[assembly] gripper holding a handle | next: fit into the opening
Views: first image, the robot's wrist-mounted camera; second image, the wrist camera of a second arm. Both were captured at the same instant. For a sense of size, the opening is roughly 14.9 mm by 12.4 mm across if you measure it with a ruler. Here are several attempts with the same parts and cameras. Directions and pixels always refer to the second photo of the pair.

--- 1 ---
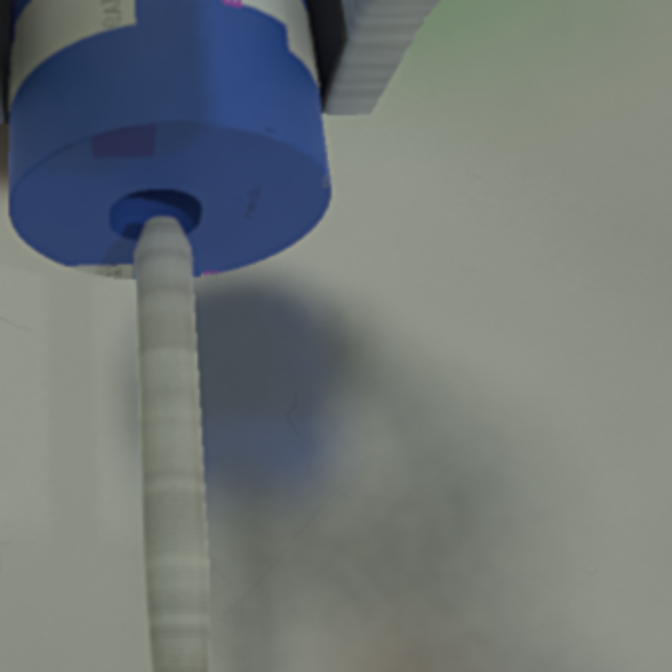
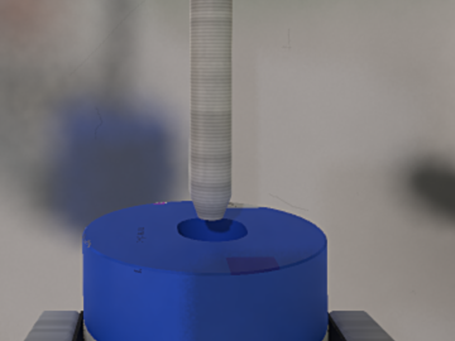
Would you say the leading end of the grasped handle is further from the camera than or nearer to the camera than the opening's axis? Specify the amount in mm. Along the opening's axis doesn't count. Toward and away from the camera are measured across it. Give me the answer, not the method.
2.9 mm nearer
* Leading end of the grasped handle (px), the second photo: (210, 215)
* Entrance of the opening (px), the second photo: (211, 228)
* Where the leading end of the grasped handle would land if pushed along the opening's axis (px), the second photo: (210, 233)

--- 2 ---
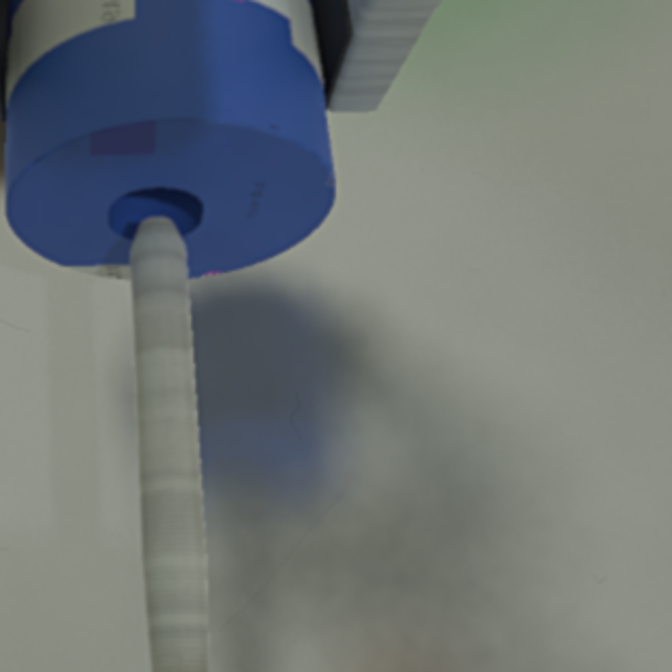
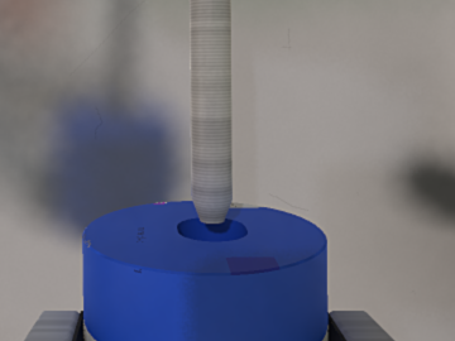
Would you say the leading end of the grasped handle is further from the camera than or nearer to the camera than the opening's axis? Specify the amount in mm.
0.0 mm
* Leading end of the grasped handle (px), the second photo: (211, 219)
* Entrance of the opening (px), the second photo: (211, 228)
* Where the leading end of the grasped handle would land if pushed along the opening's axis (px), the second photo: (211, 228)

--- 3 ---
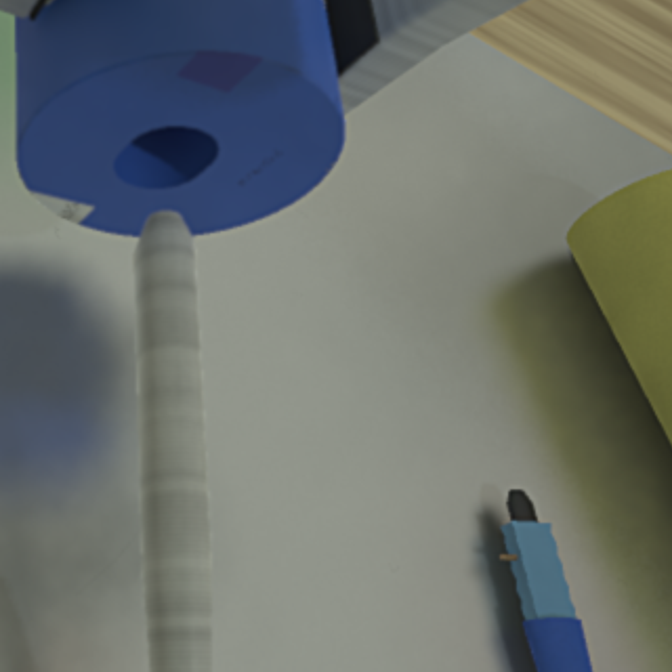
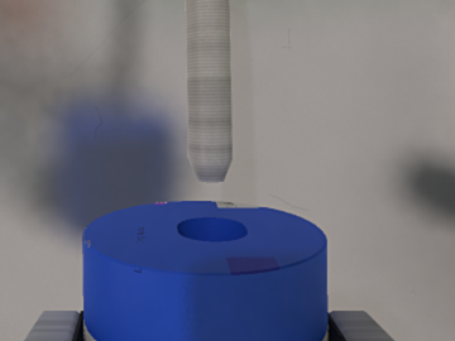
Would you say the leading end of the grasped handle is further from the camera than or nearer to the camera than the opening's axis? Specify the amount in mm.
1.7 mm further
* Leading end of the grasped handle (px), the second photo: (210, 180)
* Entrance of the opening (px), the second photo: (211, 228)
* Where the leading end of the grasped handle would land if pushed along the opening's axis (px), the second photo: (210, 225)

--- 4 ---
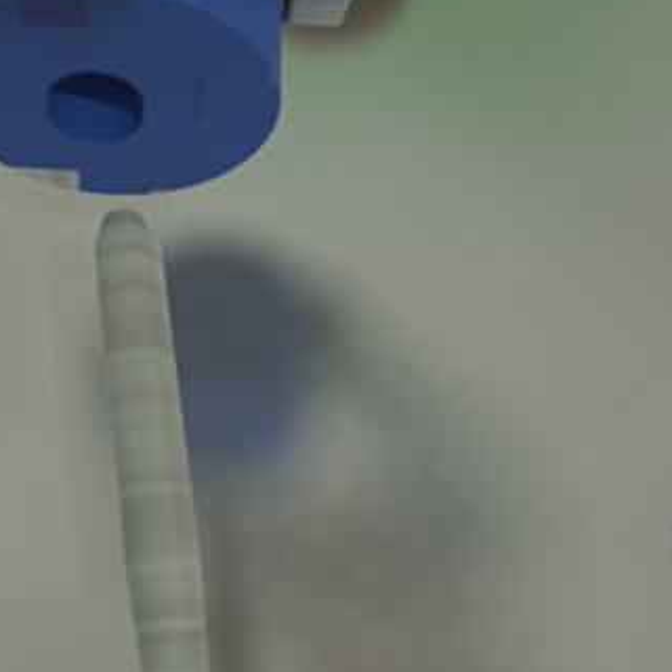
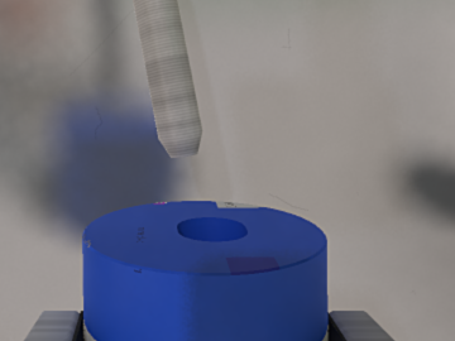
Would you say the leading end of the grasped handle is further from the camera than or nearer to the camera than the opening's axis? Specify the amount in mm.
5.2 mm further
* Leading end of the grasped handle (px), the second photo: (184, 155)
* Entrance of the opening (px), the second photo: (211, 228)
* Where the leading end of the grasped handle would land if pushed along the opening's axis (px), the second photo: (184, 220)
